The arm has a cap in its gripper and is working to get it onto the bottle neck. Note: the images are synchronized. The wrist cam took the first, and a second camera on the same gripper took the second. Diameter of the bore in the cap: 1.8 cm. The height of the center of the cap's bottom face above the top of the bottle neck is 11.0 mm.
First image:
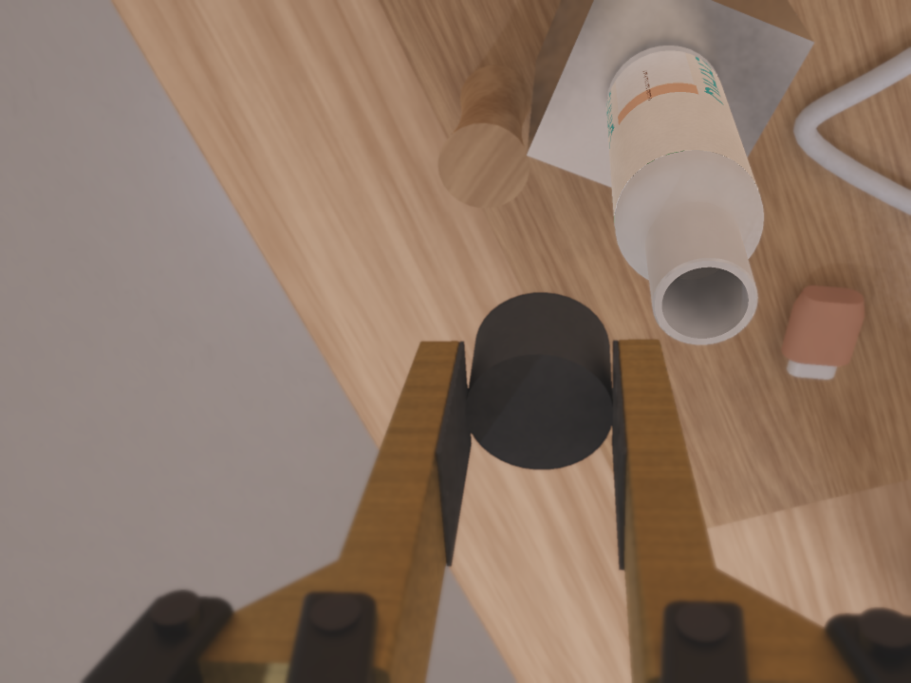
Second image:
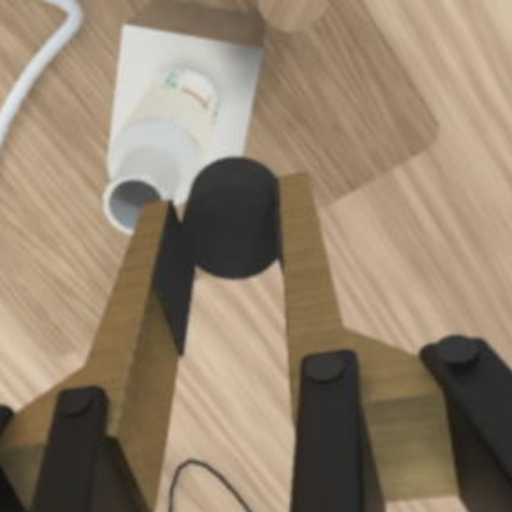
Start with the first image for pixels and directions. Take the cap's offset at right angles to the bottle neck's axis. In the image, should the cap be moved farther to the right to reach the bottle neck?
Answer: Yes

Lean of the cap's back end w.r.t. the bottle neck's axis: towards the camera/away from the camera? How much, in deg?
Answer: 0°

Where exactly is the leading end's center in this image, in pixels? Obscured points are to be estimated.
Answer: x=541, y=348

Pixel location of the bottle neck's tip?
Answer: x=704, y=303

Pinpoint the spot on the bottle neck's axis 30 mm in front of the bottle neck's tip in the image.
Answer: x=729, y=422

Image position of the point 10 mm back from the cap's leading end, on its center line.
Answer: x=540, y=387

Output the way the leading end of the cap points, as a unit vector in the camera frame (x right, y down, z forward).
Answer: [0.10, -0.56, 0.82]

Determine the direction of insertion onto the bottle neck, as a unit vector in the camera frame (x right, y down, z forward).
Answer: [0.10, -0.57, 0.82]

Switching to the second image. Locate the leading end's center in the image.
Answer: x=236, y=200

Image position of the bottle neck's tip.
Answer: x=136, y=205

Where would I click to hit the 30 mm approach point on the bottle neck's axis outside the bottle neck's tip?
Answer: x=108, y=266

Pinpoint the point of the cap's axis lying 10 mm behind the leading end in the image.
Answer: x=233, y=220

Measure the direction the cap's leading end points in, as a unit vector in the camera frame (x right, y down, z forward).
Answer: [0.14, -0.39, 0.91]

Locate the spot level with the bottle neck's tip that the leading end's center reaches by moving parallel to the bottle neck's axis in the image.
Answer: x=238, y=181

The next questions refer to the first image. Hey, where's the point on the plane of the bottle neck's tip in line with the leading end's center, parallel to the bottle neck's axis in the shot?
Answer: x=543, y=309
